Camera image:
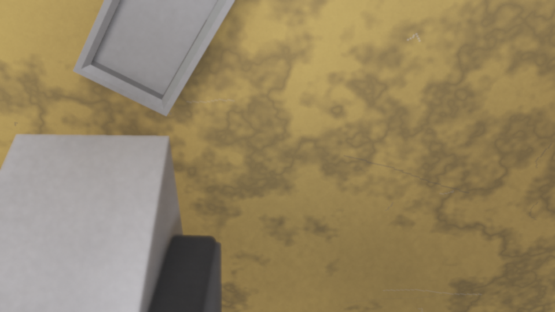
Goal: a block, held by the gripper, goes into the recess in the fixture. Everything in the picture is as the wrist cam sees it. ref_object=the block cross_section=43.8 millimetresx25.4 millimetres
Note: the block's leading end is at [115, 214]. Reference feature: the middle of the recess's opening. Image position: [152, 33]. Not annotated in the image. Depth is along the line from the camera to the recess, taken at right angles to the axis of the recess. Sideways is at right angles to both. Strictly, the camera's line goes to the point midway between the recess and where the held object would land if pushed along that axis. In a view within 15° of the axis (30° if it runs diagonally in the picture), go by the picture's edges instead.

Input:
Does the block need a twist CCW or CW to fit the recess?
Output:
It needs a 30° twist CW.

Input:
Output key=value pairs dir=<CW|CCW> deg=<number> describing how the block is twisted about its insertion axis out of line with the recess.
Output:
dir=CCW deg=30

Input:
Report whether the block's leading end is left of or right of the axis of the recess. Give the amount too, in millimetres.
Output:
Right, 7.3 mm

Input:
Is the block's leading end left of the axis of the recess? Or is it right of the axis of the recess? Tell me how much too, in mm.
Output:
Right, 7.3 mm

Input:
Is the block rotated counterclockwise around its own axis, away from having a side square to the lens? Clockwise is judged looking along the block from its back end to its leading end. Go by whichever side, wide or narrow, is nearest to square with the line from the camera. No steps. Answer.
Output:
Yes

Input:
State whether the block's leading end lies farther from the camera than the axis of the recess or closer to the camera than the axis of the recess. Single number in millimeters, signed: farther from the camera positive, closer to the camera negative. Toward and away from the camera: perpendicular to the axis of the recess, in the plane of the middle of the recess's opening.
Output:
-4.9

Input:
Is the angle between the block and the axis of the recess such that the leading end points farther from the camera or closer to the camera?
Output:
Closer

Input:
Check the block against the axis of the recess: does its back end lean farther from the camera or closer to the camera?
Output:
Farther

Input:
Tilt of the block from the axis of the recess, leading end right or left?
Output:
Left

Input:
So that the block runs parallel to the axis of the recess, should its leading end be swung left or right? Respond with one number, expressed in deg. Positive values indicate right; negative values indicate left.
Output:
5
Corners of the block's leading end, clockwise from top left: [21, 134], [166, 136], [186, 274], [77, 274]
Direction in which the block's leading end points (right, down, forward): [-0.02, -0.71, 0.70]
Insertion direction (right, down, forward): [0.01, -0.60, 0.80]
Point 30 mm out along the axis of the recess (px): [132, 80]
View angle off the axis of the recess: 28°
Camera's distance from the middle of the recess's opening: 18.8 cm
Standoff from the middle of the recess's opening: 85.5 mm
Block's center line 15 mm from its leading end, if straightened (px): [95, 273]
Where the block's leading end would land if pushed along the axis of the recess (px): [178, 30]
